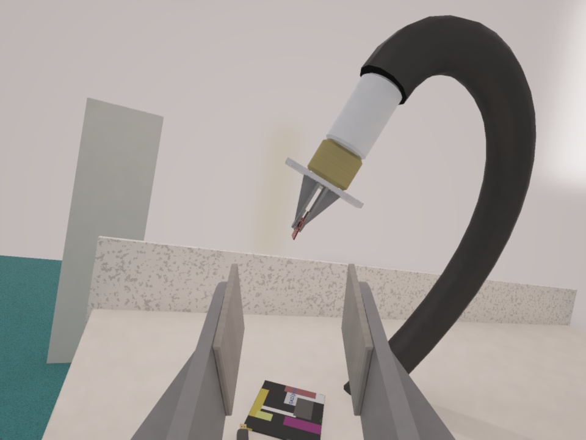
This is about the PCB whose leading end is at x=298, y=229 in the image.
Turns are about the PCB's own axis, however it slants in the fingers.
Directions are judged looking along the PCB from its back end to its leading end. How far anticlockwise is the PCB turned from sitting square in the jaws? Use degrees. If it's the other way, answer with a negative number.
-5

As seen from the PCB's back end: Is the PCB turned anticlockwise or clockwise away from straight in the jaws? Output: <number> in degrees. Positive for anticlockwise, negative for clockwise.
-5
